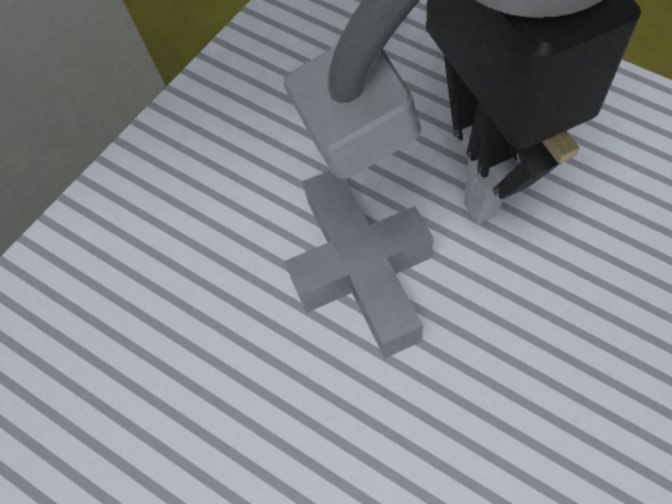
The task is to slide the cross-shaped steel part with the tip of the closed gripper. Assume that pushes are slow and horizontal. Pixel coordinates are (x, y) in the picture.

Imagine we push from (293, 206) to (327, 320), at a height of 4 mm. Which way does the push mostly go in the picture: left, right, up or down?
down

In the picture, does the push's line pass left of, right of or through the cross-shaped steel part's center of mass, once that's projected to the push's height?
Left of it

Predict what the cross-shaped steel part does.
It slides, and turns counterclockwise by about 40° (seen from above).
